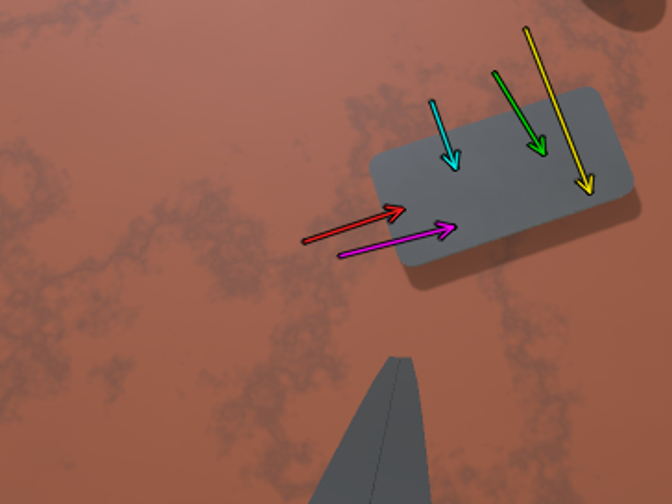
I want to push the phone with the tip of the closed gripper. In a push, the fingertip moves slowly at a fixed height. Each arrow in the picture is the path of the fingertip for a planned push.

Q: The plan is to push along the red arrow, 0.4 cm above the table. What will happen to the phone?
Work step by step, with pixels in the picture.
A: The push goes from (304, 241) to (402, 209).
In the picture, it goes mostly right.
The center of mass is at (500, 176).
The push's line passes through the center of mass.
Pushing right, through the center of mass, slides it with almost no turn.
Answer: It slides along with almost no turn.
